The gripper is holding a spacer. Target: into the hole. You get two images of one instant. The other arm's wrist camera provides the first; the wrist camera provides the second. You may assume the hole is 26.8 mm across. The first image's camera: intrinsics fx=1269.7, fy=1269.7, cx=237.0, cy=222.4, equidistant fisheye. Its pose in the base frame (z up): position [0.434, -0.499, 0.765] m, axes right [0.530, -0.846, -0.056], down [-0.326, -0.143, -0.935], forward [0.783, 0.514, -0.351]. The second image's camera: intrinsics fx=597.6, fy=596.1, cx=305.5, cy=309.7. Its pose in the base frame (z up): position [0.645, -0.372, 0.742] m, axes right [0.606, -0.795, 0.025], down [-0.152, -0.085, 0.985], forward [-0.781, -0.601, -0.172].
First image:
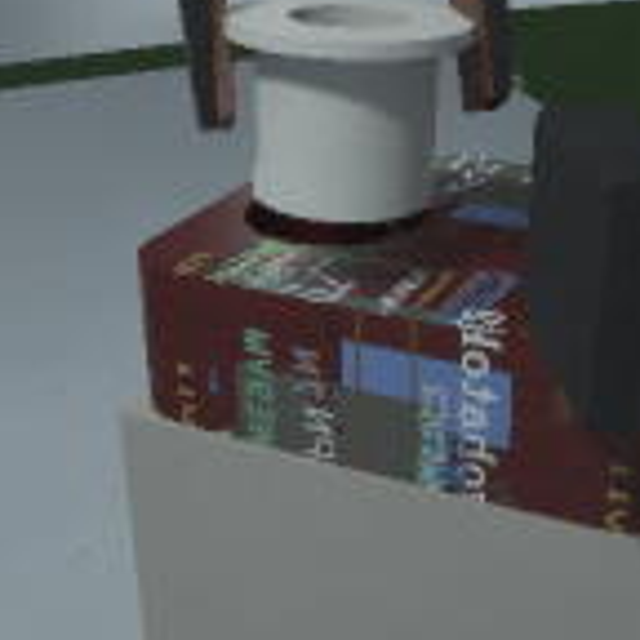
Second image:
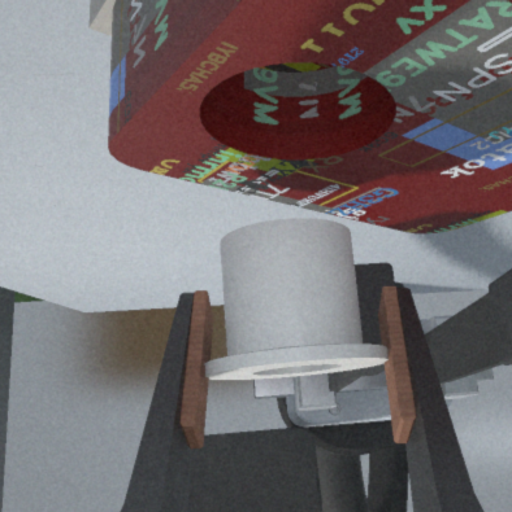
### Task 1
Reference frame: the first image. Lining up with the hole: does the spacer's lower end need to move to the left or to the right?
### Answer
Left

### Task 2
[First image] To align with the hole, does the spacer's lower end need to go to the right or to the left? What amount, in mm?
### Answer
Left, 0.8 mm

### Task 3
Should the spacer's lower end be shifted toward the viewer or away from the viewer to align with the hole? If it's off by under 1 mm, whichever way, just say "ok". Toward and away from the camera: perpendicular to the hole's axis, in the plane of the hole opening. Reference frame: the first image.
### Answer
Away

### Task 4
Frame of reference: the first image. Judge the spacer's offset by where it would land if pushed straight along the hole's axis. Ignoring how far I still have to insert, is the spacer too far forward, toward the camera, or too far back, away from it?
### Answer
It's too far forward.
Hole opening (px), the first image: (337, 211)
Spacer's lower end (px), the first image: (342, 191)
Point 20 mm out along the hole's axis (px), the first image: (332, 76)
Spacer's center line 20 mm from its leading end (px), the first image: (348, 33)
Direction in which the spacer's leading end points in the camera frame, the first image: [-0.01, 0.94, 0.34]
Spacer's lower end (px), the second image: (285, 240)
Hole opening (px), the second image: (298, 119)
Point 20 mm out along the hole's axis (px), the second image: (301, 260)
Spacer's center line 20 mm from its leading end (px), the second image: (296, 356)
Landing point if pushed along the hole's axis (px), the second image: (284, 180)
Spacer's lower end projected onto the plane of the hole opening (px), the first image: (344, 271)

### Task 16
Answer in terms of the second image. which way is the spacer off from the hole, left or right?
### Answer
left

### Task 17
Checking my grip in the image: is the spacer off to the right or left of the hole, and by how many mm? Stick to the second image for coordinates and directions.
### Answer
Left, 2.3 mm

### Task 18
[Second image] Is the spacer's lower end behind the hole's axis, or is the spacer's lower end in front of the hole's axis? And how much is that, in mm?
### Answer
Behind, 21.8 mm

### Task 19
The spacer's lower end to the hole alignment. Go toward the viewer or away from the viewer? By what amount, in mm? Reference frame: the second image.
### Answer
Toward, 21.8 mm
